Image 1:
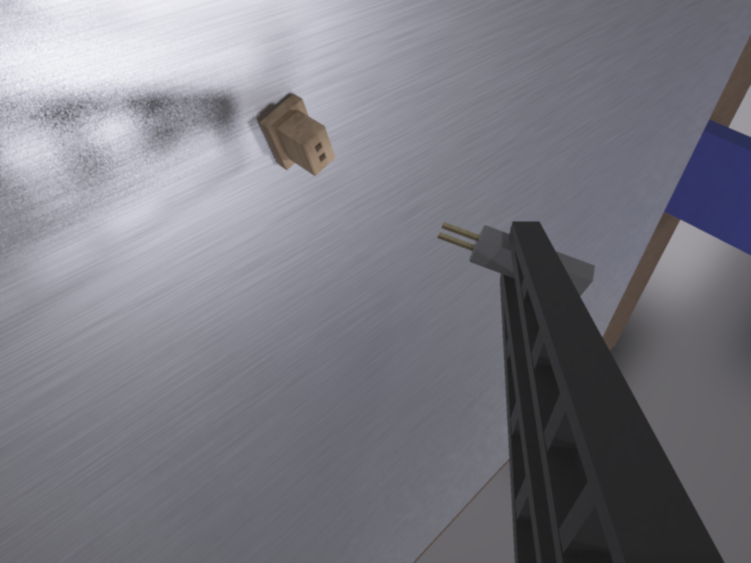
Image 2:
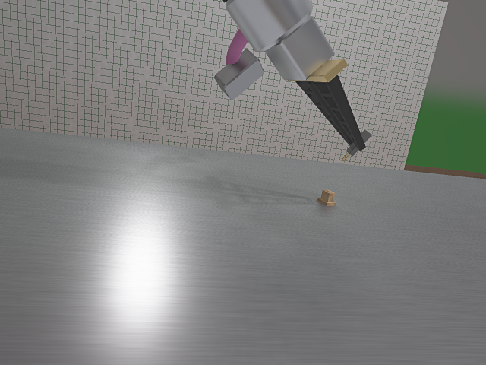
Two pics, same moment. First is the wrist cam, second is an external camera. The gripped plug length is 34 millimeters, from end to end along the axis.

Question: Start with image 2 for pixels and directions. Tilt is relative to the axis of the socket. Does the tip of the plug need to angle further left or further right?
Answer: Further right

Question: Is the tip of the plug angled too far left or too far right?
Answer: Too far left

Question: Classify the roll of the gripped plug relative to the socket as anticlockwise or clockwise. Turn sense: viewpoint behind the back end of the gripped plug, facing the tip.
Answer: clockwise

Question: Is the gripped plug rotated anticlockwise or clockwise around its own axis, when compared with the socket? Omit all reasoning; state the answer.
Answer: clockwise

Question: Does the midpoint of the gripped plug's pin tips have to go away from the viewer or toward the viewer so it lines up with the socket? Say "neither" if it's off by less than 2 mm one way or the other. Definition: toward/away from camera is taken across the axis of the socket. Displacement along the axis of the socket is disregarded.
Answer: away
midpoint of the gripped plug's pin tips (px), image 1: (440, 229)
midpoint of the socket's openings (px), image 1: (320, 152)
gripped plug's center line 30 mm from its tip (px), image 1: (569, 277)
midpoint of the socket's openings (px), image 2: (328, 191)
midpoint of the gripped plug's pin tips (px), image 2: (343, 160)
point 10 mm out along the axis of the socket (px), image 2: (330, 181)
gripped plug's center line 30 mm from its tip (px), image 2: (365, 135)
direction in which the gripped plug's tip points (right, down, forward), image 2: [-0.59, 0.74, 0.31]
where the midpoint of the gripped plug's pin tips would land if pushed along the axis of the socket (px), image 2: (335, 193)
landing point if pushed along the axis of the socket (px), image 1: (336, 164)

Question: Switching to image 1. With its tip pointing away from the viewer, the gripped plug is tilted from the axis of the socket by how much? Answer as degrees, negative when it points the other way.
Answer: -27.1

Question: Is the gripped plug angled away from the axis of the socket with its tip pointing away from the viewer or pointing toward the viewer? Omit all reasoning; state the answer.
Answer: toward
